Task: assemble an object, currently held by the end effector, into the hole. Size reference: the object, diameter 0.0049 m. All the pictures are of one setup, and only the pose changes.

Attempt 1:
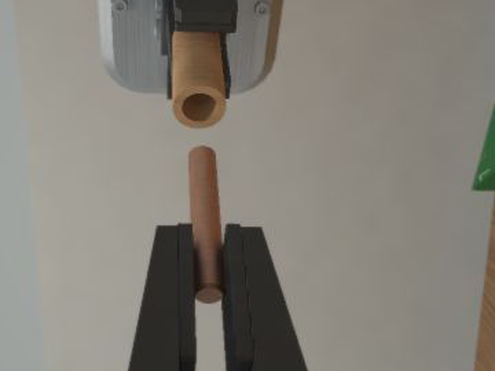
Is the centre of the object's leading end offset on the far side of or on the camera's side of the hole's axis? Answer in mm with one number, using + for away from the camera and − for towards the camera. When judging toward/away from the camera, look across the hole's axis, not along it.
0
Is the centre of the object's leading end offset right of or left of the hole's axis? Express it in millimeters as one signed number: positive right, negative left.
0
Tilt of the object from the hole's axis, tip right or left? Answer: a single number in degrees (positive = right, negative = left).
0.0
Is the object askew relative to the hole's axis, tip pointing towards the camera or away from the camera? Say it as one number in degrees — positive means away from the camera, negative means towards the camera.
0.0

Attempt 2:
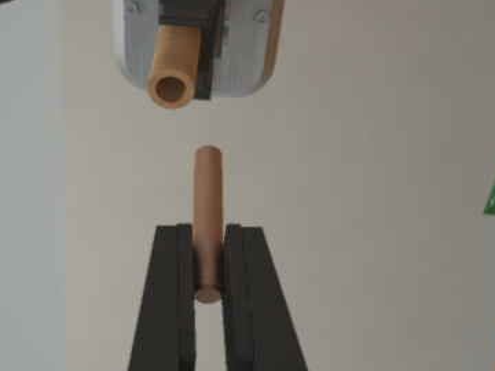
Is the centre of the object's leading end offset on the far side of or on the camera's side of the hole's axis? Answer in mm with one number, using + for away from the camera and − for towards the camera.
-7
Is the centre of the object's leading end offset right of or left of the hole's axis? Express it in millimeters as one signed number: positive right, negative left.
9
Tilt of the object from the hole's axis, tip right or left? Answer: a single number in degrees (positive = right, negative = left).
-3.0
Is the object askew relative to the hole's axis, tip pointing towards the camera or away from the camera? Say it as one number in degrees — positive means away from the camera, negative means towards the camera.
-2.1

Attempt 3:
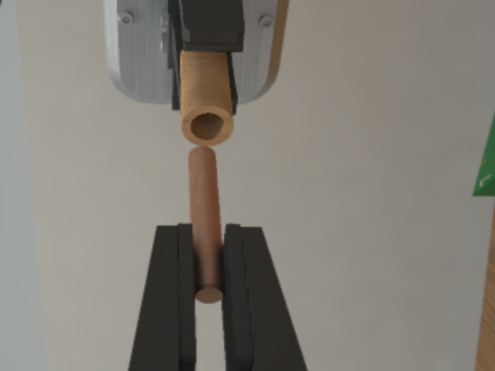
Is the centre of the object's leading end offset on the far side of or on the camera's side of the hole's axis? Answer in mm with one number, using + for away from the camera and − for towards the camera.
-4
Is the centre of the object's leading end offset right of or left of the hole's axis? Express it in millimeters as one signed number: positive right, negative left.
-1
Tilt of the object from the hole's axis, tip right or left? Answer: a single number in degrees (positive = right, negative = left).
0.0
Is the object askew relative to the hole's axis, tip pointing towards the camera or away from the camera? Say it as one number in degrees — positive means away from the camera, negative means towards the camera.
0.0

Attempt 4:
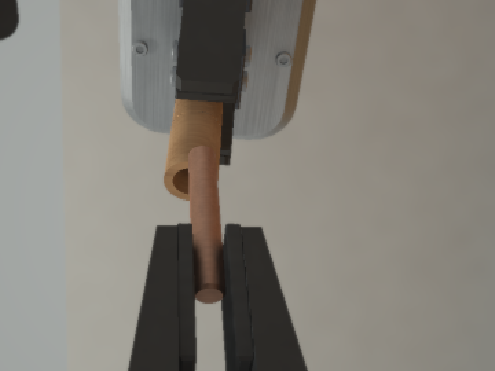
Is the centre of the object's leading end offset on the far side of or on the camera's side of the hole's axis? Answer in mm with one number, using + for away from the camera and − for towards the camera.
-8
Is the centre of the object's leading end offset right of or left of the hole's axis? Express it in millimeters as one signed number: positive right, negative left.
2
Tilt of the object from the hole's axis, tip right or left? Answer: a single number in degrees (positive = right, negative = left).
-5.5
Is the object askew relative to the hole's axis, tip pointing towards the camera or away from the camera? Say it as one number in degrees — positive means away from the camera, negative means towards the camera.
-0.2
